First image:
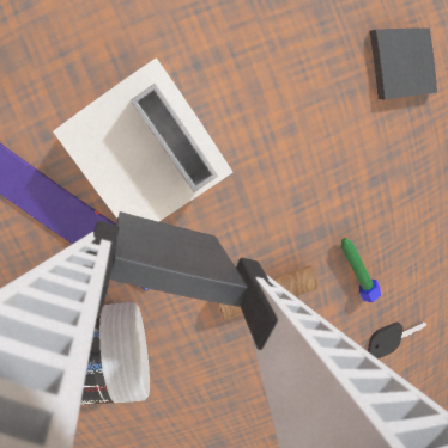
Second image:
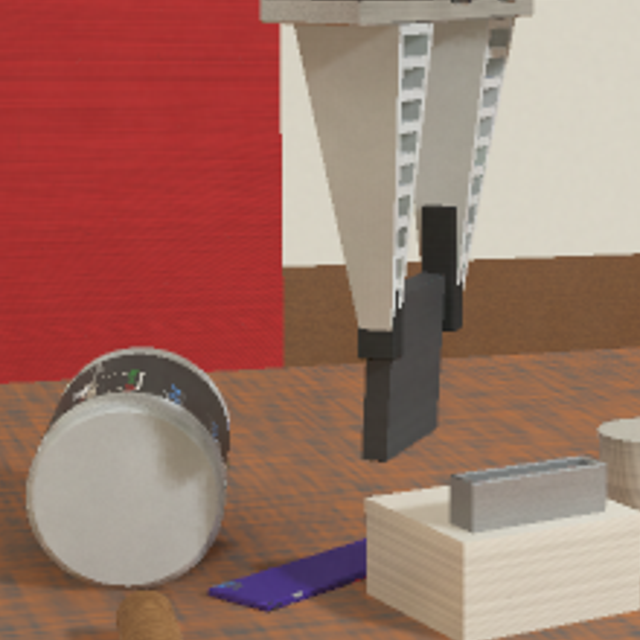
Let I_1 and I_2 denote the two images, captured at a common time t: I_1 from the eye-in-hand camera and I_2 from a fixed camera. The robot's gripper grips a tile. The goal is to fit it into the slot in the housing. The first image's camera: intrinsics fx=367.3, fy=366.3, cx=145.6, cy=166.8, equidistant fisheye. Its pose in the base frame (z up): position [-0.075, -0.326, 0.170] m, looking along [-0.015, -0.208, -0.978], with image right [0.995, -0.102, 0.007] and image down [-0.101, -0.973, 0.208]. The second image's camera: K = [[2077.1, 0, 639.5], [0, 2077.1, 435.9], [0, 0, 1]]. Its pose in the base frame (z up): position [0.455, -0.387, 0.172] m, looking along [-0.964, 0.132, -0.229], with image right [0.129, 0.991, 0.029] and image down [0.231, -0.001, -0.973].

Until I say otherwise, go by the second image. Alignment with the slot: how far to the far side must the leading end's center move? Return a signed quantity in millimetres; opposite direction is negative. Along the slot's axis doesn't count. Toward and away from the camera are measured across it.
-5.1
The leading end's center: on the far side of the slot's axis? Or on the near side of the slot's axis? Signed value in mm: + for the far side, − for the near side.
5.1
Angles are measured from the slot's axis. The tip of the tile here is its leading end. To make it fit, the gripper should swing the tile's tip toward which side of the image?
Right
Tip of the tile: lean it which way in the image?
Right
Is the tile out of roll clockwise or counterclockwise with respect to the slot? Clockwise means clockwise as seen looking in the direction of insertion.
Counterclockwise
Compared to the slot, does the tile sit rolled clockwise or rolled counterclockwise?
Counterclockwise
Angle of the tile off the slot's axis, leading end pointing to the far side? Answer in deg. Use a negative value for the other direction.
2
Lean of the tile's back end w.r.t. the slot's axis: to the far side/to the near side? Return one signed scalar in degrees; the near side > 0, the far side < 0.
2
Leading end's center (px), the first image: (165, 232)
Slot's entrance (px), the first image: (175, 139)
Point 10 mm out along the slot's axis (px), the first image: (177, 143)
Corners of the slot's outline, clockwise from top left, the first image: (136, 101), (153, 90), (211, 175), (195, 186)
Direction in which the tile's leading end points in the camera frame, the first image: [-0.04, -0.16, 0.99]
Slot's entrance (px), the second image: (529, 468)
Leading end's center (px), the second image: (400, 443)
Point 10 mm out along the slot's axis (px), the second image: (530, 431)
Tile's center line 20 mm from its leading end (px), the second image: (404, 368)
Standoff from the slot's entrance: 5.1 mm
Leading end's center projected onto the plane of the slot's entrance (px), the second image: (400, 462)
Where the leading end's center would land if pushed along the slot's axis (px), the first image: (165, 227)
